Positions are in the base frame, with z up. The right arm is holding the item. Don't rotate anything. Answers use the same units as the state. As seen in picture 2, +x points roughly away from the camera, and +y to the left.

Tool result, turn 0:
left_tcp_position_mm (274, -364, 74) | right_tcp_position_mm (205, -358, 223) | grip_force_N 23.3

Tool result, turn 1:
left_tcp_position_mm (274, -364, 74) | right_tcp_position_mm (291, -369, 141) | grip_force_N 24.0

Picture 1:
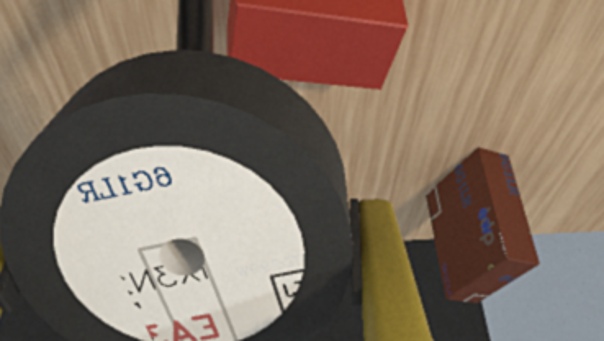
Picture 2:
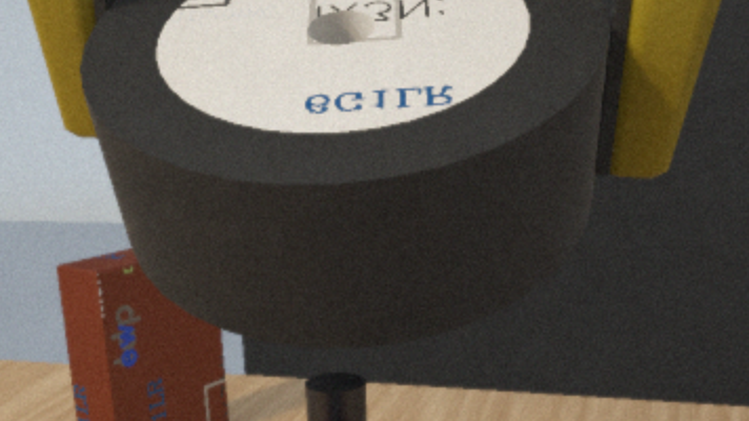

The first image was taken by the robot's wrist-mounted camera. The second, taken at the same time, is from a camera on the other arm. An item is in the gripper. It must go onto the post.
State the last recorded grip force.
24.0 N
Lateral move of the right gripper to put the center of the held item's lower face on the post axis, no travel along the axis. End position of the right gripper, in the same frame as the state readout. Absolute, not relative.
(279, -365, 141)
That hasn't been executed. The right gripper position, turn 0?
(205, -358, 223)
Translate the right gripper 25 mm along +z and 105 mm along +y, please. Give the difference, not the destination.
(0, 105, 25)
